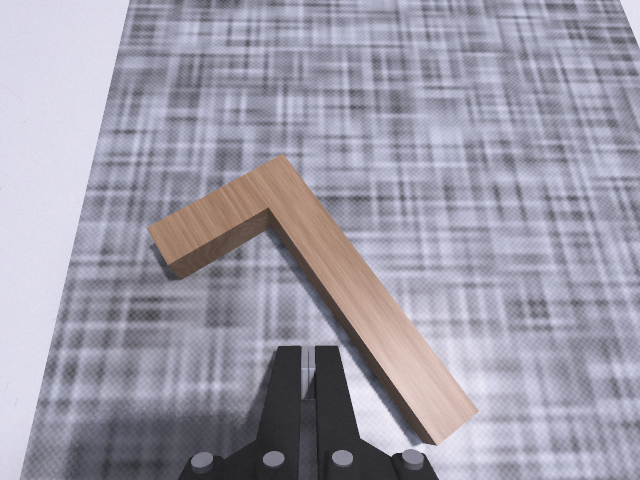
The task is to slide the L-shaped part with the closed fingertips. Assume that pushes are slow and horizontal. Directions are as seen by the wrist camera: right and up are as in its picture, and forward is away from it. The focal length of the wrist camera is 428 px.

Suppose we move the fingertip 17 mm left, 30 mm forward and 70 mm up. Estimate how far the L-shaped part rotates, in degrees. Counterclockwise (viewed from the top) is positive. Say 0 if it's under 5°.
-15

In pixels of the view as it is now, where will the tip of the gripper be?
[270, 173]
